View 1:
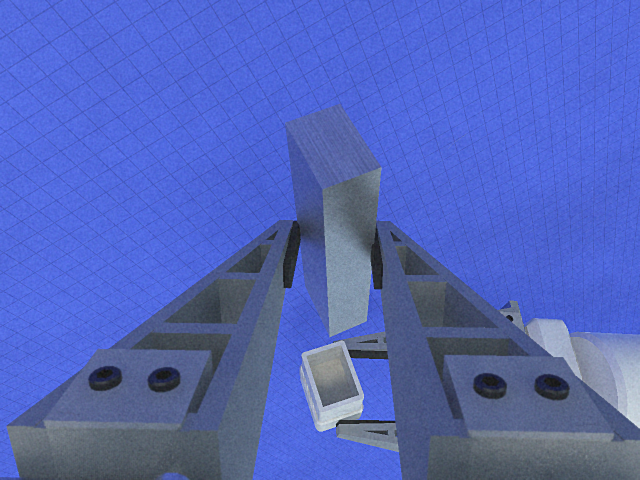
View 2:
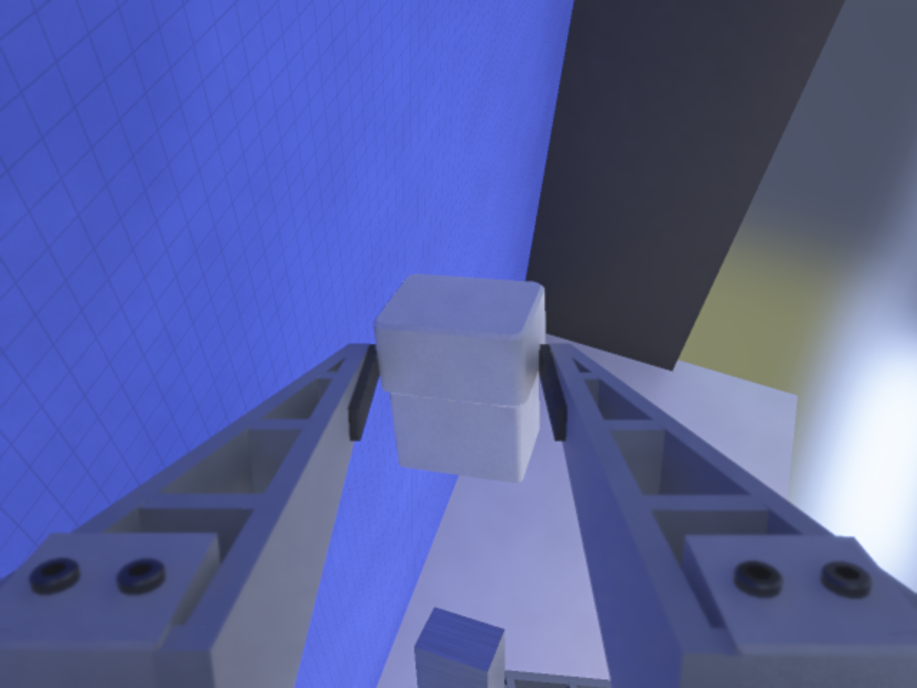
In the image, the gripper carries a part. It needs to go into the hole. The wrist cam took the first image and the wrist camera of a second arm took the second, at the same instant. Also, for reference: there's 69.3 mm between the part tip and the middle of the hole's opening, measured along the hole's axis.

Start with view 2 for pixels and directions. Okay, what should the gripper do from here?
Swing the part's rear end 2° right and 3° to the near side, pivoting on its leading end. Twist it 6° clockwise, as seen from its rear end. Shift the part 0.0067 m right and 0.0012 m to the near side. Then guide it straight in.
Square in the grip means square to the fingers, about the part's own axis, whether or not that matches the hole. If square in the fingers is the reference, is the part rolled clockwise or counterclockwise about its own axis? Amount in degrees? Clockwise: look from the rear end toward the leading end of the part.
26° counterclockwise
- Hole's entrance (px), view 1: (332,375)
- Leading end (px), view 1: (335,303)
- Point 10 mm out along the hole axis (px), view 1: (333,369)
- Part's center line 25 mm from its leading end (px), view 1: (334,270)
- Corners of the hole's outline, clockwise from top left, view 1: (306,356), (341,345), (359,394), (323,407)
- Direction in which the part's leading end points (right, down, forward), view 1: [0.03, 0.53, 0.85]
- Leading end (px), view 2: (459,637)
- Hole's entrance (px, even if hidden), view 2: (470,445)
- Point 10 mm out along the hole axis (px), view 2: (472,477)
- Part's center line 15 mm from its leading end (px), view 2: (461,670)
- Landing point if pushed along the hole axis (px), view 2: (441,444)
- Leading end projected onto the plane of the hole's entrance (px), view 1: (329,361)
